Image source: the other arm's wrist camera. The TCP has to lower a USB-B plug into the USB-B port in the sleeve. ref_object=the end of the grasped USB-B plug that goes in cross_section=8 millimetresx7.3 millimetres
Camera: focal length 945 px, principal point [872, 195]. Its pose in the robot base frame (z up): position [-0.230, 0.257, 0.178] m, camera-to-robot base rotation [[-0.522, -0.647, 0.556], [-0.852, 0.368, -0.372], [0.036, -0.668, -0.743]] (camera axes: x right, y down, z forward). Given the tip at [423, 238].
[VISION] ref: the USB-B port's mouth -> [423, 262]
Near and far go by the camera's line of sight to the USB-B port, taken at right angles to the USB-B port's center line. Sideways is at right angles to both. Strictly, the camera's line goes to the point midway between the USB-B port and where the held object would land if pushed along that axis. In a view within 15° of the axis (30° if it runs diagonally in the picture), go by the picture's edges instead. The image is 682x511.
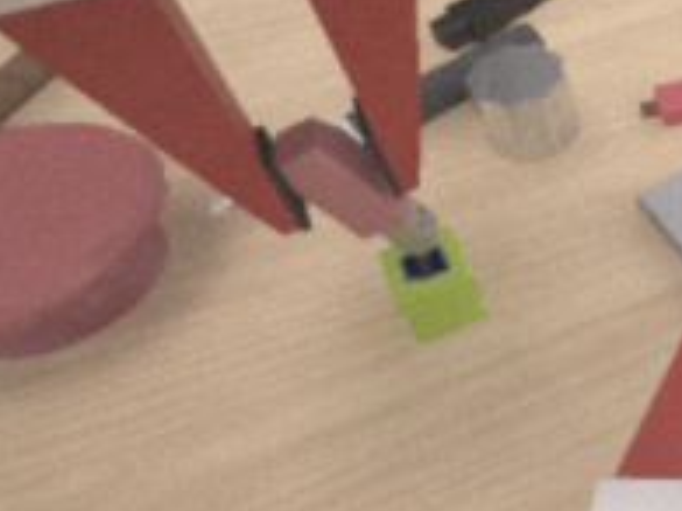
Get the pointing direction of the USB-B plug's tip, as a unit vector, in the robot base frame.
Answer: [-0.01, -0.33, -0.95]

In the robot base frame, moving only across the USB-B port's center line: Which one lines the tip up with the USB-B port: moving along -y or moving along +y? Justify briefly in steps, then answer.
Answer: Move right ≈ -2.1 mm, along [0.07, -1.00, 0.00]
Move farther from the camera ≈ -0.7 mm, along [1.00, 0.07, 0.00]
y: -2.1 × -1.0 + -0.7 × 0.07 = 2.1 mm
=> +y

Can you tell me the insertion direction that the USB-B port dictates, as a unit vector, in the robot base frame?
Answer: [0.00, 0.00, -1.00]

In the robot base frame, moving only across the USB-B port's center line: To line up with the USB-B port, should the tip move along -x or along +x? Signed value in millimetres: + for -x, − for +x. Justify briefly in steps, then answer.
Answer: Move right ≈ -2.1 mm, along [0.07, -1.00, 0.00]
Move farther from the camera ≈ -0.7 mm, along [1.00, 0.07, 0.00]
x: -2.1 × 0.07 + -0.7 × 1.0 = -0.8 mm
=> 0.8

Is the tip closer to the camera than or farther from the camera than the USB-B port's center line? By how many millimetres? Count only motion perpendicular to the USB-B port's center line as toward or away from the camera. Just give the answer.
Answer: farther, 0.7 mm

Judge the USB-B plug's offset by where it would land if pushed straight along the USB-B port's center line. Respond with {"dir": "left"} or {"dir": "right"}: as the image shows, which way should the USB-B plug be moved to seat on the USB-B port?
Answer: {"dir": "left"}

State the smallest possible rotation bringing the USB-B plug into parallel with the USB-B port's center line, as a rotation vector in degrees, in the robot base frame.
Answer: [19, 0, 0]

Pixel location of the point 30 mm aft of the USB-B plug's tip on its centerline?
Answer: [319, 160]

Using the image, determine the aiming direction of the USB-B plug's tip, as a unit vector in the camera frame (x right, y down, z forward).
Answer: [0.25, 0.52, 0.82]

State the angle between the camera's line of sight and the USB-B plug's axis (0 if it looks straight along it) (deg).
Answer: 49°

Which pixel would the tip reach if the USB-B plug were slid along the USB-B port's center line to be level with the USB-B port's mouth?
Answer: [432, 255]

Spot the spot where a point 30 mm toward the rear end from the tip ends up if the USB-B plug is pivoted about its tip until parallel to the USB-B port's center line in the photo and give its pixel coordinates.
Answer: [372, 136]

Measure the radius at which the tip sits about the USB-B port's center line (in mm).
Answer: 2.2 mm
